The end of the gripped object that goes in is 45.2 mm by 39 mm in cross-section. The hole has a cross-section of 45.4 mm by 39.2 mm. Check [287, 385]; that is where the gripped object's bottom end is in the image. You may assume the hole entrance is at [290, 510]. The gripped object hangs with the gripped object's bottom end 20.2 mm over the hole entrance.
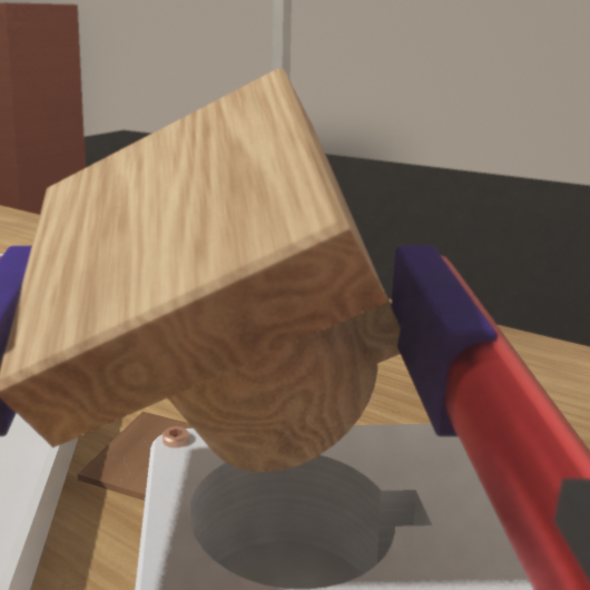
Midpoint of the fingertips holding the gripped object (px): [221, 289]
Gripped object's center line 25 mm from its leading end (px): [230, 303]

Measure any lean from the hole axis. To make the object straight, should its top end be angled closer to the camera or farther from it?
It should be angled farther from the camera.

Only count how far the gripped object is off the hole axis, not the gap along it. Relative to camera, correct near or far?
Near

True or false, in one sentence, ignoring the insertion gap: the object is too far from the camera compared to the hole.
True, it is too far from the camera.

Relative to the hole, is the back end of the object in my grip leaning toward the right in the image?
No

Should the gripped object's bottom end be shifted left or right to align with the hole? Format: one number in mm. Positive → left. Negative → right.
-1.2

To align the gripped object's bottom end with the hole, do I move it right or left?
Right

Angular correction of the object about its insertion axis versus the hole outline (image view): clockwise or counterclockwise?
counterclockwise

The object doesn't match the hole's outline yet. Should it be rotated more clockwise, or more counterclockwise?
It should be rotated more counterclockwise.
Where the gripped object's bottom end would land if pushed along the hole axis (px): [285, 473]
